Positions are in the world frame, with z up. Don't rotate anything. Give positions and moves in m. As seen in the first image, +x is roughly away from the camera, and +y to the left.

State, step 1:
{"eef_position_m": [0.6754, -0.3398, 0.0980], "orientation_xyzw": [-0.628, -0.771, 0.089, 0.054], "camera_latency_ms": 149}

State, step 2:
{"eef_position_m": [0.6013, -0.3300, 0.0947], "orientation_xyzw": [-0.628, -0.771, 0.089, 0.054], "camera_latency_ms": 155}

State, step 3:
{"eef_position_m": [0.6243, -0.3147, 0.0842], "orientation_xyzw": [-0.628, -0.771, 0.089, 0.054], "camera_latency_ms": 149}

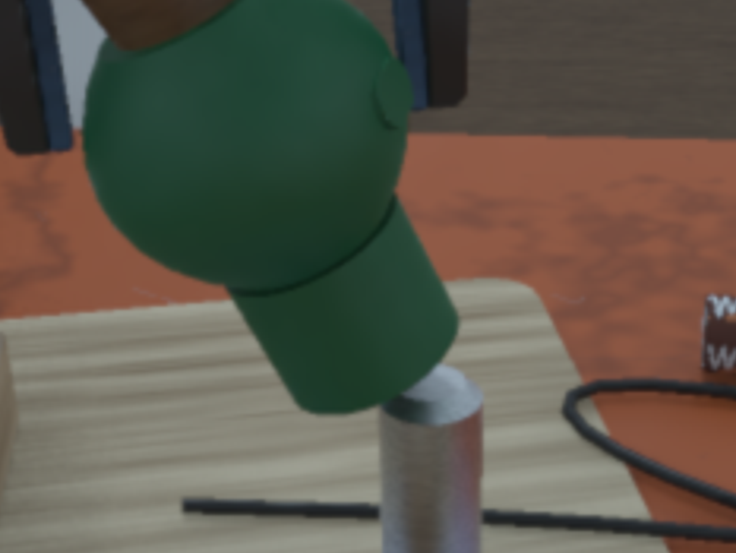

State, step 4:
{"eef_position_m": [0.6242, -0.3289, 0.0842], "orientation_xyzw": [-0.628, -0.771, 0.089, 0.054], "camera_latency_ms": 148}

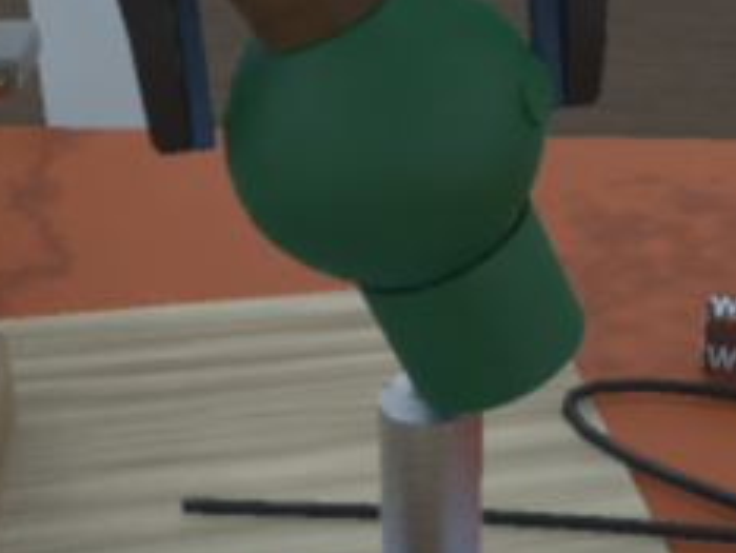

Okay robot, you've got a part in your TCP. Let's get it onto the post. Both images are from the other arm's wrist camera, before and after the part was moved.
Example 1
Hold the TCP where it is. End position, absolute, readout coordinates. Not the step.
[0.6242, -0.3289, 0.0842]
